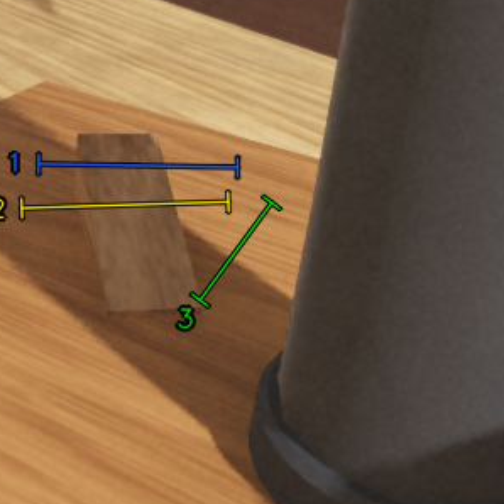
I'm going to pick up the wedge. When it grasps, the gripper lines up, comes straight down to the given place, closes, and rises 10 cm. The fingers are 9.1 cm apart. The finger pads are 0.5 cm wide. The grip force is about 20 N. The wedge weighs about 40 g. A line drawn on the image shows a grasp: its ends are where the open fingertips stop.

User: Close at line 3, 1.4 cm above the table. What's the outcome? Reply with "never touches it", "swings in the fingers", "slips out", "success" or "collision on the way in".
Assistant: never touches it
